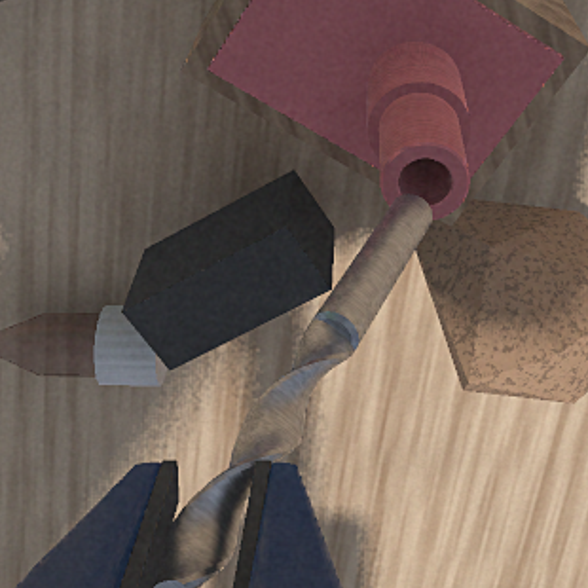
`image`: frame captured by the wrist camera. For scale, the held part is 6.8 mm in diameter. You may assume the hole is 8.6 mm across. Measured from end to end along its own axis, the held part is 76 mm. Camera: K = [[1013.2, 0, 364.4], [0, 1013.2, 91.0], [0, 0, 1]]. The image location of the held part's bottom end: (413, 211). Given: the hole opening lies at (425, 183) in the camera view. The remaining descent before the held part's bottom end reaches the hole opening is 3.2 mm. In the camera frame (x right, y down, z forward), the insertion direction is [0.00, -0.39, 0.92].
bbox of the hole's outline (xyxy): [398, 159, 452, 206]
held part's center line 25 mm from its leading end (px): (357, 297)
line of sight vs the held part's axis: 34°
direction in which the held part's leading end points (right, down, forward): [0.34, -0.37, 0.86]
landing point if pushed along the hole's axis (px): (412, 201)
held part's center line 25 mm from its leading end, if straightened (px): (421, 303)
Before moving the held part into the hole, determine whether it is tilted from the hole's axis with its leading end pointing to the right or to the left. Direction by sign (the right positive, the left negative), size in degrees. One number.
20
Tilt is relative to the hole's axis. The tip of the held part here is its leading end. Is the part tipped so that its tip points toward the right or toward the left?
Its tip points toward the right.
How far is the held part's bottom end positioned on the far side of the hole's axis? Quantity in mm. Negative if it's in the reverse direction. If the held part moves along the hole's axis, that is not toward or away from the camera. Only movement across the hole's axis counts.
3
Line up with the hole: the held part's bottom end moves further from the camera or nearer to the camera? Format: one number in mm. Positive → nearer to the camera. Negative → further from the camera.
3
